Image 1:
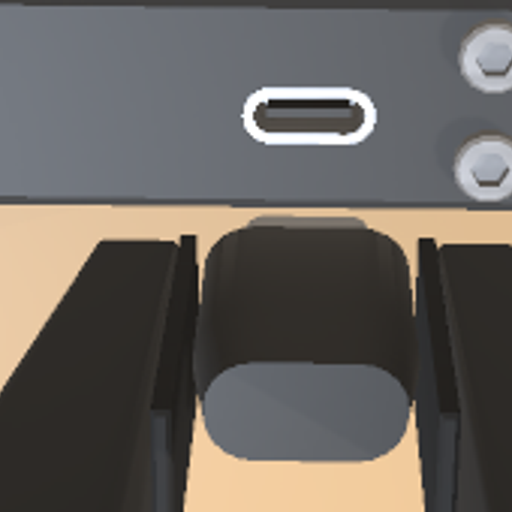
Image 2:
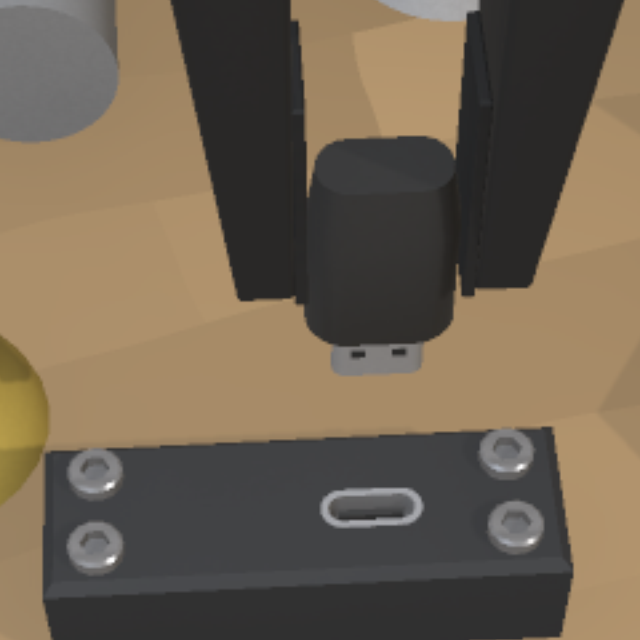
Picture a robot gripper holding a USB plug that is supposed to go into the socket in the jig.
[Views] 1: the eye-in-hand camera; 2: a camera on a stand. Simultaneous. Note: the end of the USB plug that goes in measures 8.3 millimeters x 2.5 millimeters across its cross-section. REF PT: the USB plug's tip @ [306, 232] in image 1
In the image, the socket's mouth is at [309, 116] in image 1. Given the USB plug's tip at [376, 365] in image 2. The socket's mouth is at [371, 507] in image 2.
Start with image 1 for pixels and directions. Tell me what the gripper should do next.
It's lined up and straight, so push it straight in.
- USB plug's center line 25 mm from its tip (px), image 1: [306, 406]
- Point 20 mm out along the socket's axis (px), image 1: [307, 211]
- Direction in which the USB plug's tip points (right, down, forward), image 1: [0.00, -0.40, 0.92]
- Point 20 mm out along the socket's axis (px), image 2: [376, 385]
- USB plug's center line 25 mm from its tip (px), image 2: [384, 171]
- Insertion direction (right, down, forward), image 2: [0.01, 0.51, 0.86]
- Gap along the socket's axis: 23.2 mm
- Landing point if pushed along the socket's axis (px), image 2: [371, 508]
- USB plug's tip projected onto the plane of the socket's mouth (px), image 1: [308, 118]
